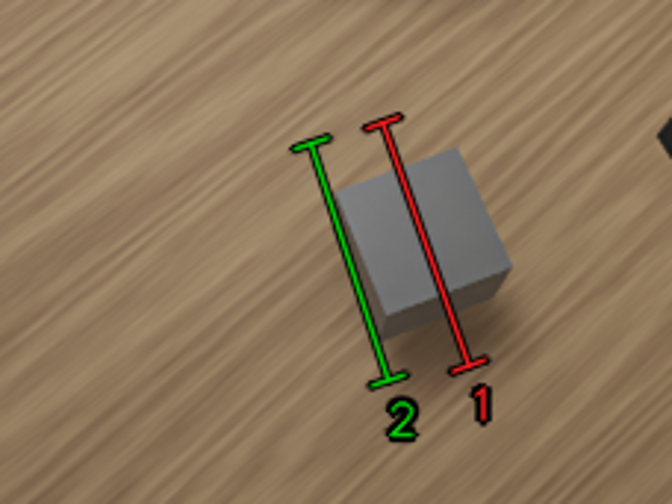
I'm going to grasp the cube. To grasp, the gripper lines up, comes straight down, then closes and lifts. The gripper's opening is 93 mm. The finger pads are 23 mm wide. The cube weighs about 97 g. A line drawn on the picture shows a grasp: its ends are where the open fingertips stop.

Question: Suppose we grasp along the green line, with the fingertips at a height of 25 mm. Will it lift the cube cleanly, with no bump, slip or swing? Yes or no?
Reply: Yes
